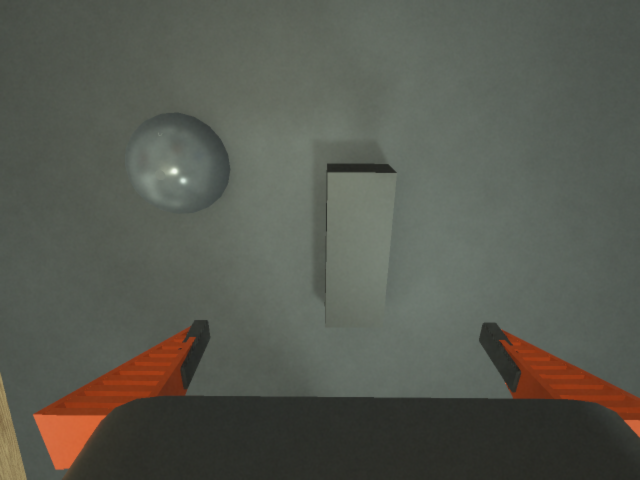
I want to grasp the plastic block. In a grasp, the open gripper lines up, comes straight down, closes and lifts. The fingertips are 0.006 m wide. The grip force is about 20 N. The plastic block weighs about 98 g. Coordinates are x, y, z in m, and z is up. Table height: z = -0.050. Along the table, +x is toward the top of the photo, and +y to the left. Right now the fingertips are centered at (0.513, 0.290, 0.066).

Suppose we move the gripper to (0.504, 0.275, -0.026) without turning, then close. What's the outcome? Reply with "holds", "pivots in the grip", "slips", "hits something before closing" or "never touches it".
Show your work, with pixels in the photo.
Open fingertips: (279, 250) and (439, 251)
Their height above the table: 0.024 m
Way in: clear.
The fingers overlap it by 0.003 m from their tips.
Width at the pads: 0.037 m
Once gripped, the pads press on it head-on.
Weight: about 98 g
Center of mass: (355, 248), 0.003 m horizontally from the middle of where it's gripped
The pads can hold that.
Answer: holds

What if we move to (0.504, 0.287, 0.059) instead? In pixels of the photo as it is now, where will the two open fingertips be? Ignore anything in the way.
(225, 339) and (477, 342)

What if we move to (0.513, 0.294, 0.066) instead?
(201, 328) and (471, 331)
